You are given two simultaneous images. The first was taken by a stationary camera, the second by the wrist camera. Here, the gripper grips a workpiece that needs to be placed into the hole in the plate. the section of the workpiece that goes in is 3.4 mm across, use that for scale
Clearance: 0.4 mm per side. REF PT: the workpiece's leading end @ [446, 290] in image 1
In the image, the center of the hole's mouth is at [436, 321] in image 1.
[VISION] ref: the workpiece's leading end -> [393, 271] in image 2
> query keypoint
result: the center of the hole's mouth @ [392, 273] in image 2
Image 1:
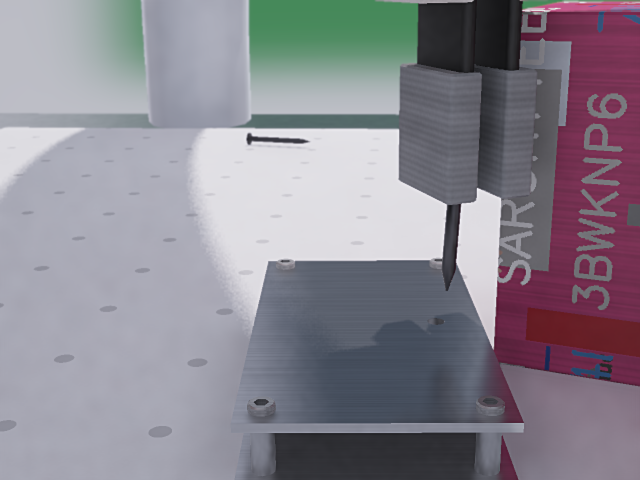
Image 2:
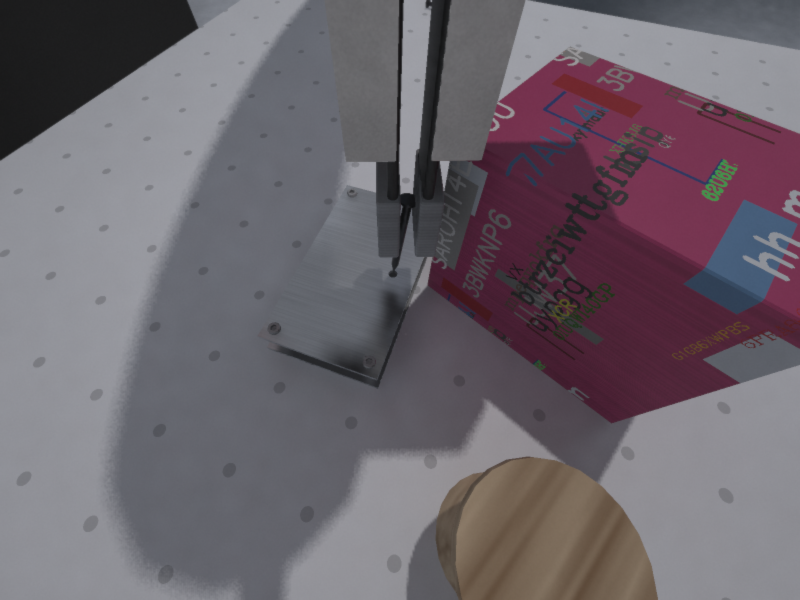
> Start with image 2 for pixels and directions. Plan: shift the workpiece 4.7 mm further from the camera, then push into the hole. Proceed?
No. Swing the workpiece's top 8° to the left and 9° nearer to the camera, pivoting on its bottom. Then make that move, and push it straight in.
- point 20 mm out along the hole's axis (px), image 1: [438, 243]
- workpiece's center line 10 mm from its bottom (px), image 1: [450, 249]
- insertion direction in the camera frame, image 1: [0.01, 0.96, 0.29]
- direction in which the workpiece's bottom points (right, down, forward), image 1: [-0.07, 0.99, 0.11]
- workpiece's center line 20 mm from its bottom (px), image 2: [400, 238]
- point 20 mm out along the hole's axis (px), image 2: [393, 248]
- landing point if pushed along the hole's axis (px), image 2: [393, 282]
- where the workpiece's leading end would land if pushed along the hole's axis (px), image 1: [445, 328]
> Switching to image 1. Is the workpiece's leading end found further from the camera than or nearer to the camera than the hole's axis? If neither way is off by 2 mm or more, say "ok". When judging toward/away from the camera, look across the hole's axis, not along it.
nearer
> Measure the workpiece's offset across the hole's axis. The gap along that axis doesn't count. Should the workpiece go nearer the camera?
No
